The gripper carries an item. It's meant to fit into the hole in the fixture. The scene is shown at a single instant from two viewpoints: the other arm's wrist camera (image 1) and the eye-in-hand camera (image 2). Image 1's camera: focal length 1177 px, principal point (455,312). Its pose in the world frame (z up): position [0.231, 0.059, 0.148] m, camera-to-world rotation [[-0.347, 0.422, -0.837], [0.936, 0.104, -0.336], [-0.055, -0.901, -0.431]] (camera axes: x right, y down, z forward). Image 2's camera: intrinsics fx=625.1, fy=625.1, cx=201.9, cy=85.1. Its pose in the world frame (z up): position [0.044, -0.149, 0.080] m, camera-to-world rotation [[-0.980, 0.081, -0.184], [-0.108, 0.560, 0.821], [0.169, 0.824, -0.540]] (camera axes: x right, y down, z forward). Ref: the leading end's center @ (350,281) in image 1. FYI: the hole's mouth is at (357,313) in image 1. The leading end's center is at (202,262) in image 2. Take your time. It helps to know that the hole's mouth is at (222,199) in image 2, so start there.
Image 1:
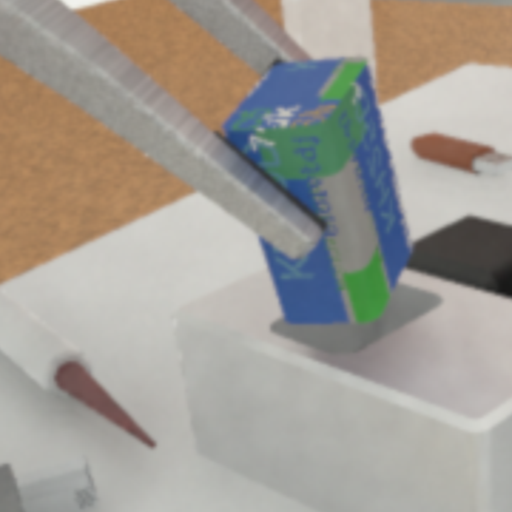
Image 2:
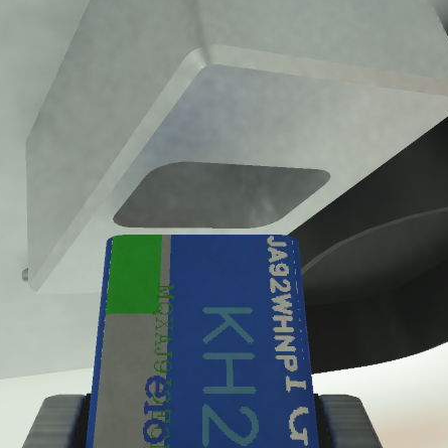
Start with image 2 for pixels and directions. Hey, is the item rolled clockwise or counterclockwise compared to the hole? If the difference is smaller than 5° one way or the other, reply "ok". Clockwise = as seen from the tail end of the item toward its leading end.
counterclockwise
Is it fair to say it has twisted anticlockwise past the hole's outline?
Yes
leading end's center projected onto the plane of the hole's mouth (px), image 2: (192,206)
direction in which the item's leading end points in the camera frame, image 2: [0.00, -0.78, 0.62]
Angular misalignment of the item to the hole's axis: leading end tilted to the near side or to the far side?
far side
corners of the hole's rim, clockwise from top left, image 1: (259,328), (369,273), (453,298), (344,359)
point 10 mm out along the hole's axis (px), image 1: (353,271)
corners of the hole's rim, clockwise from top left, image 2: (158,159), (342,170), (268,228), (104,227)
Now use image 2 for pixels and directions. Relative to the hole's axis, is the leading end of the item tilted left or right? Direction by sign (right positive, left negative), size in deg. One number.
9
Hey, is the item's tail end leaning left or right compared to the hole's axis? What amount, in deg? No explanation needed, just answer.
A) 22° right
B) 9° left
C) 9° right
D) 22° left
B
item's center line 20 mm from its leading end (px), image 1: (327,199)
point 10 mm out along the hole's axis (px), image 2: (233,254)
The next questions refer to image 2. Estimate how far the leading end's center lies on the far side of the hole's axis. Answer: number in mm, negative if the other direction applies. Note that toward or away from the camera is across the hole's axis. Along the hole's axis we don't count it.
0.7
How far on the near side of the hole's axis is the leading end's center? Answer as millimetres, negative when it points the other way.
-0.7
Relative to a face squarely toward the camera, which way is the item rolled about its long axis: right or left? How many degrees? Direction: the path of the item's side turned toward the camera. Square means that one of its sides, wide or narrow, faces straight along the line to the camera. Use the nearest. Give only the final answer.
0°
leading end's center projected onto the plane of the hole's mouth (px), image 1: (354,324)
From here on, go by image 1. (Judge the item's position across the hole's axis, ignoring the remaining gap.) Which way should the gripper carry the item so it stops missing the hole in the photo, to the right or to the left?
It should carry it to the right.
